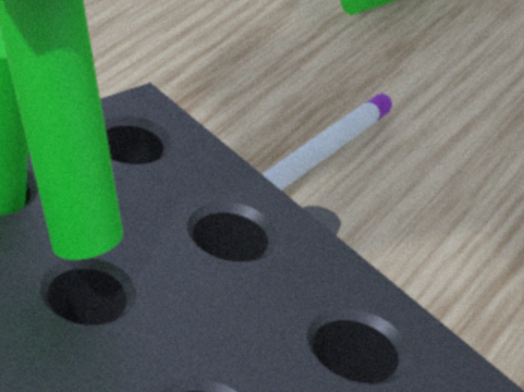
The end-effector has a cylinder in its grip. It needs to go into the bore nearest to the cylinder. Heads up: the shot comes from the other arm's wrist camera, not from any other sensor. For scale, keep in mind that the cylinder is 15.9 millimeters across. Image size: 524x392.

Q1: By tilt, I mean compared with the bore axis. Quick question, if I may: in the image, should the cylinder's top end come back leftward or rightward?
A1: It should come back 18° rightward.
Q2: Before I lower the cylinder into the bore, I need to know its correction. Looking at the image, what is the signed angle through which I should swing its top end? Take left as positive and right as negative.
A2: -18°
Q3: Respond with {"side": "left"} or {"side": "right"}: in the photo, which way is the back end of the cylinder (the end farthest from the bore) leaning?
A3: {"side": "left"}
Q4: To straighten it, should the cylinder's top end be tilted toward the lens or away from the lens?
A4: Toward the lens, 10 degrees.
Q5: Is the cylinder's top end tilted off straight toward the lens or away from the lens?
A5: Away from the lens, 10 degrees.
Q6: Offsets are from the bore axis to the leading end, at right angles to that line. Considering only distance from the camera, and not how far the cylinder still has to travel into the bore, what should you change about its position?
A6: Move it closer to the camera
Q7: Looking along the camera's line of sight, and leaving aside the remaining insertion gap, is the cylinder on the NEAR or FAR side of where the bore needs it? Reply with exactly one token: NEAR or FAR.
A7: FAR
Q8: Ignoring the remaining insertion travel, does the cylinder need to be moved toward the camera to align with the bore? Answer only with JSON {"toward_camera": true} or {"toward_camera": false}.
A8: {"toward_camera": true}
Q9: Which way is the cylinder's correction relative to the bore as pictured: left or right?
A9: Right
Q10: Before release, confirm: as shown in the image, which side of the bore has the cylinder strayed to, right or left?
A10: Left
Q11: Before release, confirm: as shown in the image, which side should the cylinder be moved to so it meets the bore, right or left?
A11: Right
